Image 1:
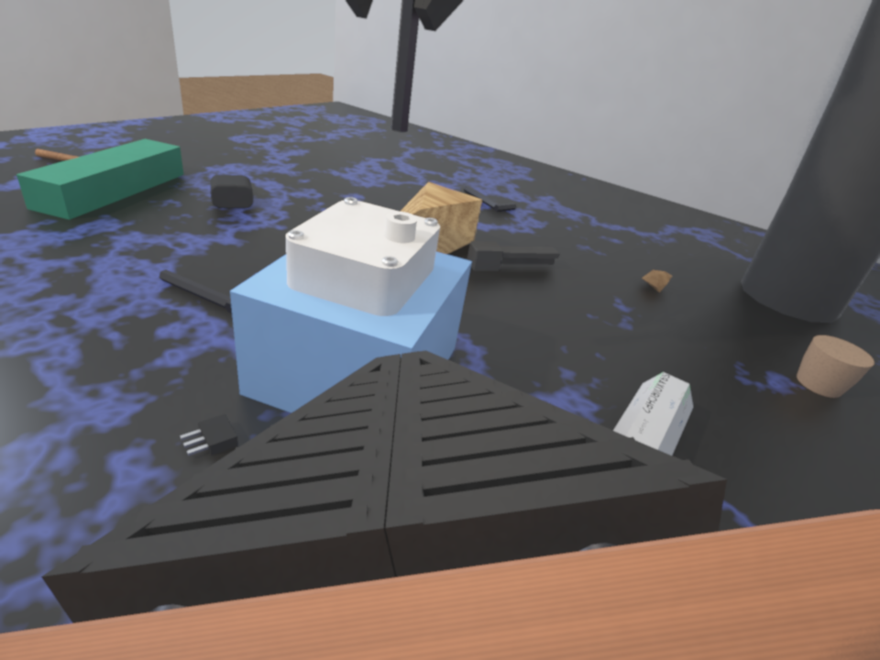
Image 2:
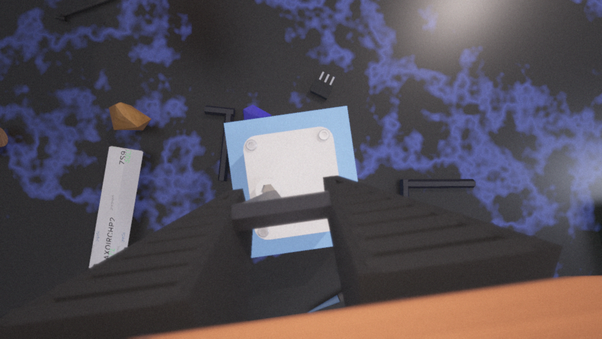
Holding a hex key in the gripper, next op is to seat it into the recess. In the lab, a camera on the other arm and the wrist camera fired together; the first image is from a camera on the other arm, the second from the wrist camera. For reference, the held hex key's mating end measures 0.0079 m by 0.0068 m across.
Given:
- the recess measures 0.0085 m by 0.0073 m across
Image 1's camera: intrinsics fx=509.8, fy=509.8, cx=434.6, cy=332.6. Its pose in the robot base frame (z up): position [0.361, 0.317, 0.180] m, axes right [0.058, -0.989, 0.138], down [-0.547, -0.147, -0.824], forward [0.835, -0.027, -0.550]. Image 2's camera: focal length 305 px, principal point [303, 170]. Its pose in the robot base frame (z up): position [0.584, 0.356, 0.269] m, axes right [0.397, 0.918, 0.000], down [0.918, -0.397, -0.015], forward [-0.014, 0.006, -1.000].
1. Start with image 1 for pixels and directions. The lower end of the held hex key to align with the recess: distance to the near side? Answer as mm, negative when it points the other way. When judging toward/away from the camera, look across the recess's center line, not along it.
4

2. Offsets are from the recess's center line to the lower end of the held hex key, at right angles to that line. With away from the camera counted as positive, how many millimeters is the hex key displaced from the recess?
4 mm

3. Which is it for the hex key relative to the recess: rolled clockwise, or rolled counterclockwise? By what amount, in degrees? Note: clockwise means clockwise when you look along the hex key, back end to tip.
0.0°

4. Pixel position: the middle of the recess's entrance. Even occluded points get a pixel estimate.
[401, 217]

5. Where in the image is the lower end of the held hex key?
[399, 130]

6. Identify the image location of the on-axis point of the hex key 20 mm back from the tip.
[403, 78]

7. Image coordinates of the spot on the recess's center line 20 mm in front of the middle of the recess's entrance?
[406, 174]

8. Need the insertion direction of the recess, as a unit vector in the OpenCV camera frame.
[-0.14, 0.82, 0.55]

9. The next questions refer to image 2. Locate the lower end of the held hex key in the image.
[272, 197]

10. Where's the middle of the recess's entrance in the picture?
[267, 190]

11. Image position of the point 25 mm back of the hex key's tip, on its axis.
[266, 202]

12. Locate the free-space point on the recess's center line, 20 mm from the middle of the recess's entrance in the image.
[263, 192]

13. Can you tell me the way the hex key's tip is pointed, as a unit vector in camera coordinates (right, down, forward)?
[0.00, 0.02, 1.00]

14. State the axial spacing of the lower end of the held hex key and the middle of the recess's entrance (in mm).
37

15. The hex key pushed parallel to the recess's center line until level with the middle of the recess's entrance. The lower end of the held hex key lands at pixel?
[279, 193]

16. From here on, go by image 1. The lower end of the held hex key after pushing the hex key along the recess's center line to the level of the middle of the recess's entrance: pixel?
[391, 212]

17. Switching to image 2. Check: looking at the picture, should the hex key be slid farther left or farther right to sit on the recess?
Farther left

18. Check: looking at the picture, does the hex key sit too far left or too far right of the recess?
Too far right
